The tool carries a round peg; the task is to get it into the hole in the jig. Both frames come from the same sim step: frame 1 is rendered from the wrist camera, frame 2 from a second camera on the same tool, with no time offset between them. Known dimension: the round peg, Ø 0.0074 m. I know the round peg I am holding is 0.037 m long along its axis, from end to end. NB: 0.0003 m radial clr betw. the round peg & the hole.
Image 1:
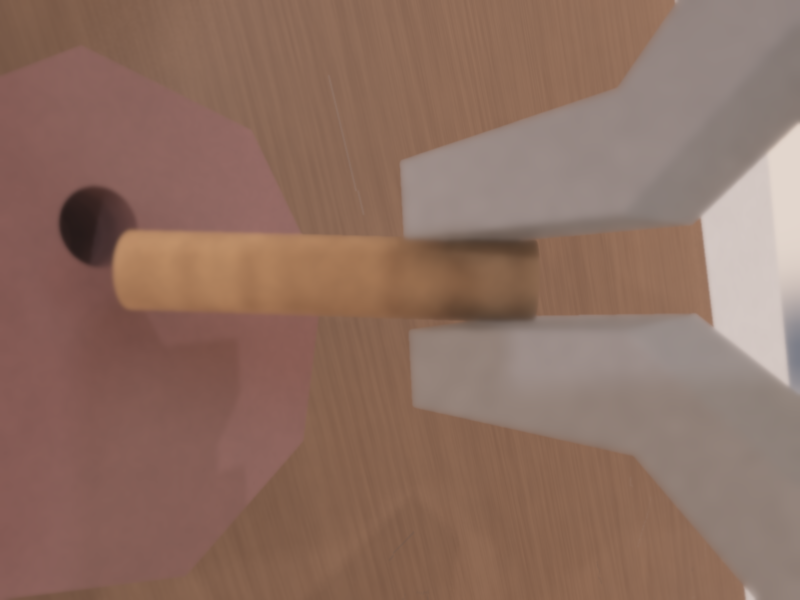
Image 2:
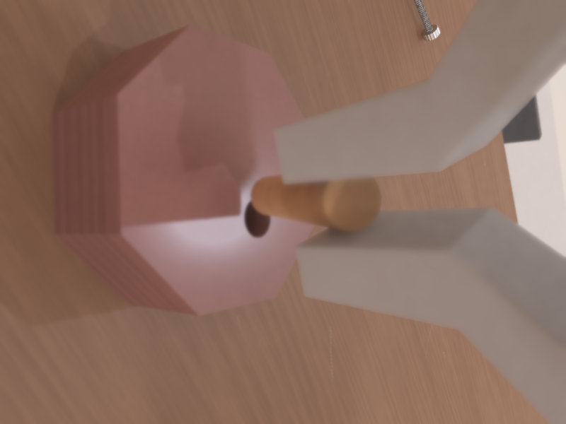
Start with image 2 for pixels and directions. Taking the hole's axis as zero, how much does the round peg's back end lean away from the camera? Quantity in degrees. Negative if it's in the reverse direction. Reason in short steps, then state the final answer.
If it were straight, the round peg would be seen about 50° from end-on
It's seen about 15° from end-on
Its back end leans 50 - 15 = 35° closer to the camera, so its tip points farther from the camera
Answer: -35

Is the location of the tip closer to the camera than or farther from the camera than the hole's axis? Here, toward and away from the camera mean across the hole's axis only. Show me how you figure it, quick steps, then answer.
Image 2: tip at (269, 195), hole at (257, 217)
Image 1: tip at (132, 269), hole at (99, 227)
Let g be the gap along the axis, d the offset away from image 2's camera, and s the offset downward in image 2
s ≈ -4.2 mm
In image 2 it looks 2.3 mm out along the axis: 0.75 g + 0.66 d + 0.02 s = 2.3
In image 1 it looks 1.8 mm out along the axis: 0.49 g - 0.8 d + 0.36 s = 1.8
Solving: g = 4.4 mm, d = -1.4 mm
Answer: Closer

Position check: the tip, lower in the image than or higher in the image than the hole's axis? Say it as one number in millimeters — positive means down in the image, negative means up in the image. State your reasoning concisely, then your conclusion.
Tip at (269, 195), hole at (257, 217)
Gap along the axis ≈ 4.5 mm
Pushed straight in, it lands at (252, 196)
Its miss has a component of 21.3 px up in the image
Scale that way ≈ 5.08 px/mm
Offset = 21.3 / 5.08 = 4.2 mm
Answer: -4.2

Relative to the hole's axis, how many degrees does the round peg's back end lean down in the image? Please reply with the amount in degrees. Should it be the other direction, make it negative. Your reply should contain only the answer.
3

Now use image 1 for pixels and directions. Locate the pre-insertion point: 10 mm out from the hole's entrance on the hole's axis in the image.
(158, 216)

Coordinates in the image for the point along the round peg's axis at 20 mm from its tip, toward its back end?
(344, 276)

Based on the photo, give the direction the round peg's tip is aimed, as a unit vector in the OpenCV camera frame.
[-1.00, -0.03, 0.06]

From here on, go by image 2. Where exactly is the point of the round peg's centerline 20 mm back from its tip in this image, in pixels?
(304, 197)

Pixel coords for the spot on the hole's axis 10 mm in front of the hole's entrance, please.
(298, 216)

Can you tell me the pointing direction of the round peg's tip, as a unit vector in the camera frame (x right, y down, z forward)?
[-0.29, -0.05, 0.96]

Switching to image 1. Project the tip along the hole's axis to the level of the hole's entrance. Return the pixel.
(107, 272)

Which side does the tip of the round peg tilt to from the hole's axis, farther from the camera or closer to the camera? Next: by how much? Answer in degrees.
34 deg closer

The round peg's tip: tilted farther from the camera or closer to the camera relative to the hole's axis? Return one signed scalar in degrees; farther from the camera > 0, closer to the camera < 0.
-34
